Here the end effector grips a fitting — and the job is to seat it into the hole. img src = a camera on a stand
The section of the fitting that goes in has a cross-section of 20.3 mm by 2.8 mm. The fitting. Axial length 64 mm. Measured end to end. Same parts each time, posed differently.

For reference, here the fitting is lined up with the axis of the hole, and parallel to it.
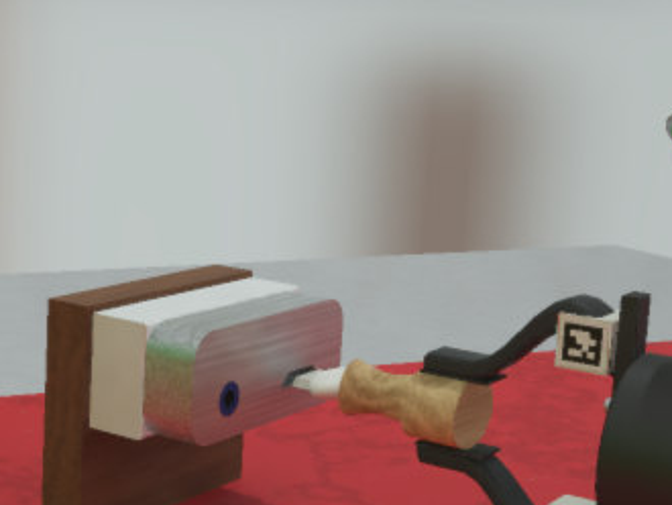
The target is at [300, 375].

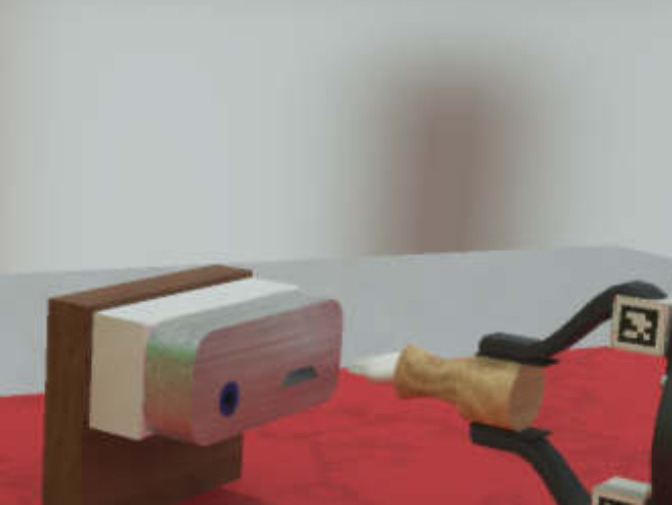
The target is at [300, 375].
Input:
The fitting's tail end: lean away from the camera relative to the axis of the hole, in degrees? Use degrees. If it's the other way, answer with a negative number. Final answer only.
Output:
0.0

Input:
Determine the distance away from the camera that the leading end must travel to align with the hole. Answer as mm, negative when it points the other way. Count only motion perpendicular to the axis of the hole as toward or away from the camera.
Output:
-25.2

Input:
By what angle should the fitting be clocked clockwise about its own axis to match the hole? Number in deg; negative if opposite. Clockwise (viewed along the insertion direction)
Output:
1.8
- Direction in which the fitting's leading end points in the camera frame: [-0.77, -0.13, 0.62]
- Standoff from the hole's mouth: 9.5 mm

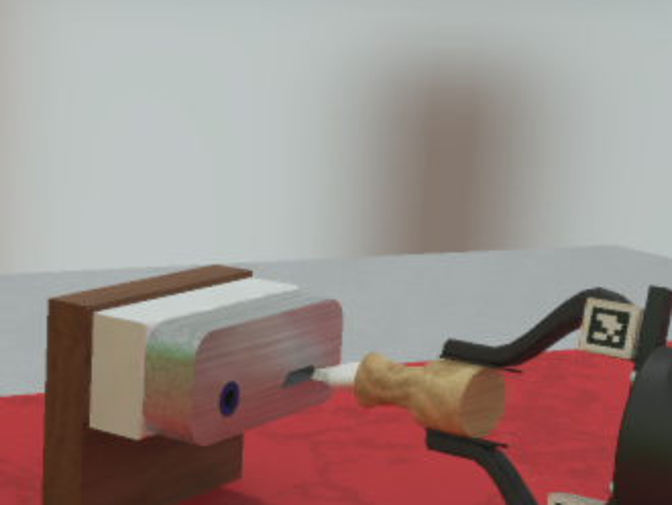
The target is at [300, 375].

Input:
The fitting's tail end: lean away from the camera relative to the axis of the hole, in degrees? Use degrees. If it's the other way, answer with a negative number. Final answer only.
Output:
-5.9

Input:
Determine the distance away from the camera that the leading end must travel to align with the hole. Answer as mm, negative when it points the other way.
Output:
-14.8

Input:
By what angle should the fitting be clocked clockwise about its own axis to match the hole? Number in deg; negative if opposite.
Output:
-2.0
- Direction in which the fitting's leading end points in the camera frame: [-0.71, -0.11, 0.70]
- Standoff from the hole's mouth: 2.3 mm

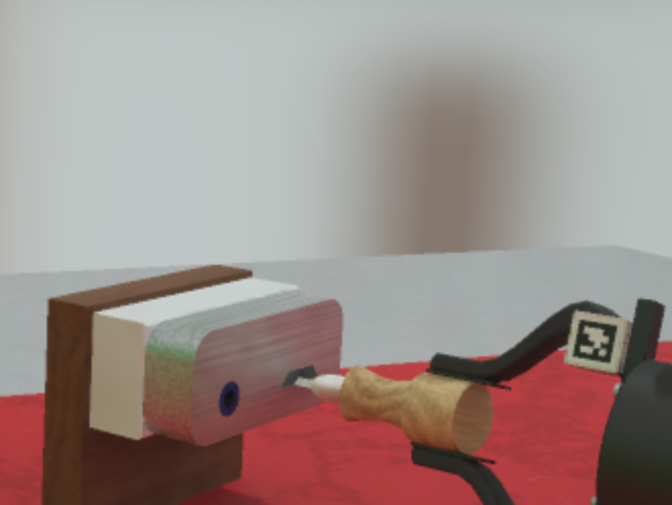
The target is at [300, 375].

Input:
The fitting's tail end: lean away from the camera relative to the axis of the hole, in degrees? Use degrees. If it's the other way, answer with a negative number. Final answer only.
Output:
-1.5

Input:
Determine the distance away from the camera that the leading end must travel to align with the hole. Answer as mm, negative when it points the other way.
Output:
-2.0

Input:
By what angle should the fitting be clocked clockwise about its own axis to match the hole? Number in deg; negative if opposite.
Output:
-17.0
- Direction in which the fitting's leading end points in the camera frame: [-0.75, -0.12, 0.64]
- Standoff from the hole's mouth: 3.0 mm

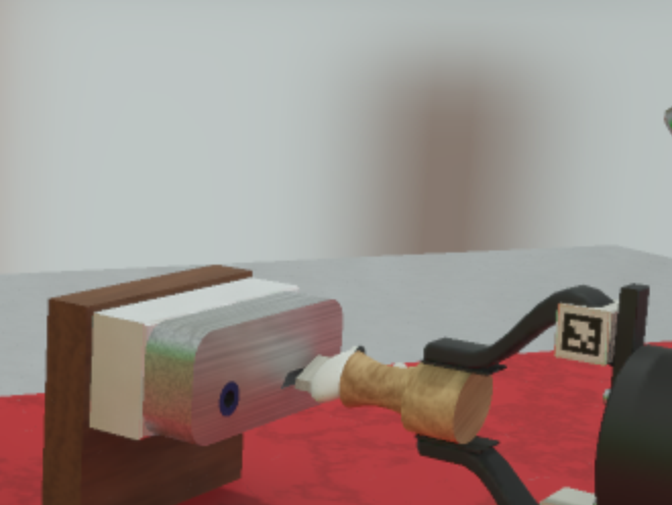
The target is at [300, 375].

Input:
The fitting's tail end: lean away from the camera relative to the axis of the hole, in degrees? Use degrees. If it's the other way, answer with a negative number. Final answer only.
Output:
0.0

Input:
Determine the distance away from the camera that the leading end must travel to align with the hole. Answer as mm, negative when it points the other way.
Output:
-2.5

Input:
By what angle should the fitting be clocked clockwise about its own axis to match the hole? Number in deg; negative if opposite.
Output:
23.3
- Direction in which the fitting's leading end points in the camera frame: [-0.77, -0.13, 0.62]
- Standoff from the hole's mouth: 1.1 mm
